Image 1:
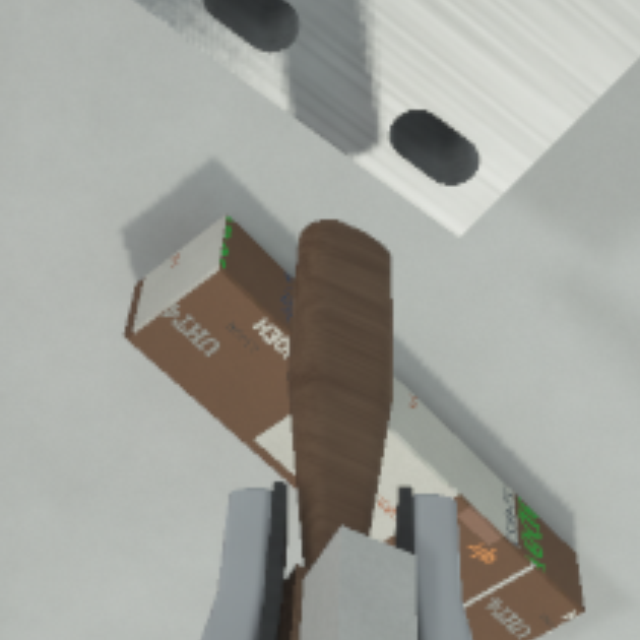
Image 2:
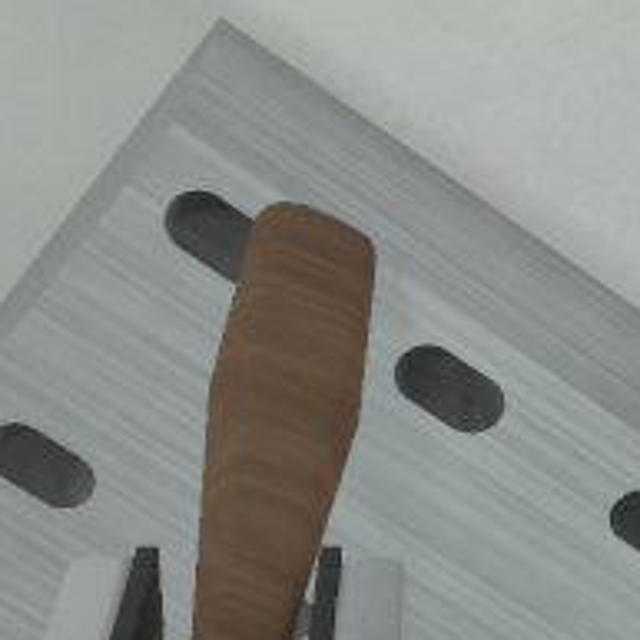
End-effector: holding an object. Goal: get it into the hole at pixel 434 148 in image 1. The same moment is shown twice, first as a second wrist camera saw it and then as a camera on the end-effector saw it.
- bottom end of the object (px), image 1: (345, 238)
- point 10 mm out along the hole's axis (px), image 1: (436, 180)
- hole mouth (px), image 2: (222, 238)
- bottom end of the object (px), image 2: (317, 229)
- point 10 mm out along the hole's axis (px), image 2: (211, 275)
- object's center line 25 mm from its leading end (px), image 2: (296, 337)
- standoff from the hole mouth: 14.2 mm
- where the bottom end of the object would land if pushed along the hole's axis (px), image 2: (326, 178)
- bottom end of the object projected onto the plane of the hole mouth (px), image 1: (347, 191)
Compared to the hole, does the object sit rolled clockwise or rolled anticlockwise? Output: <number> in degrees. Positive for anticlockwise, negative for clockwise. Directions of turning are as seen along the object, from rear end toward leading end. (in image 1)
+12
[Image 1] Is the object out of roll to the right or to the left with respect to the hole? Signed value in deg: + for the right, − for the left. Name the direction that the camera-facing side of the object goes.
-12
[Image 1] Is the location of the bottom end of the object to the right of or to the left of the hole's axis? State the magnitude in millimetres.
13.6 mm left
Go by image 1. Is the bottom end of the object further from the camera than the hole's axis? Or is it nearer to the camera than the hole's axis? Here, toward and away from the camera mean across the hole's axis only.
further
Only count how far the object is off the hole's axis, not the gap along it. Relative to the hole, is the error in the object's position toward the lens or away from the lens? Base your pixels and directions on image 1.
Away from the lens
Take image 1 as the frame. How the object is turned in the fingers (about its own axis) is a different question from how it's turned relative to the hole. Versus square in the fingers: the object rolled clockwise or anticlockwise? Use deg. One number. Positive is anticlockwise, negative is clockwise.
-26
